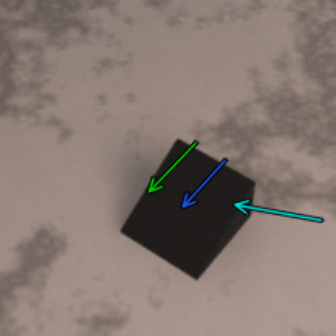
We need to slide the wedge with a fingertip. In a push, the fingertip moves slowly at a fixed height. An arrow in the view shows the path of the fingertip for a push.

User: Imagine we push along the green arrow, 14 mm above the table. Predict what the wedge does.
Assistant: It slides, and turns counterclockwise by about 45° (seen from above).
